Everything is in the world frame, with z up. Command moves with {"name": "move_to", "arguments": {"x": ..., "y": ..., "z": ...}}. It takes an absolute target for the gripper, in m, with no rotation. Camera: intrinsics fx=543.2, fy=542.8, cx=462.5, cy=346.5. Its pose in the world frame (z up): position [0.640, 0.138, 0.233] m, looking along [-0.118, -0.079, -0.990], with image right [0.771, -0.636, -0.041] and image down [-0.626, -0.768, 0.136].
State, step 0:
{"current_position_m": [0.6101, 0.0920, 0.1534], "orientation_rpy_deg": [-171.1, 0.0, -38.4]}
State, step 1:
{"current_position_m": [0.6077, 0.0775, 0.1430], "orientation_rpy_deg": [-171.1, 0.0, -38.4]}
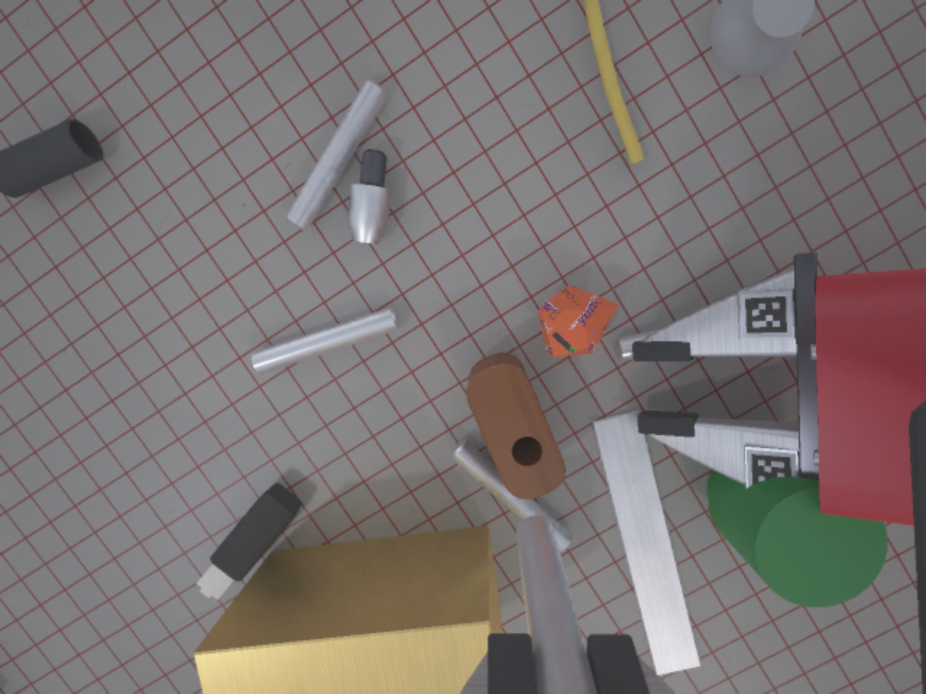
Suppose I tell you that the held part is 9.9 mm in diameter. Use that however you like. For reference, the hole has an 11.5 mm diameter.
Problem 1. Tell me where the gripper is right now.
[0.6077, 0.0775, 0.1430]
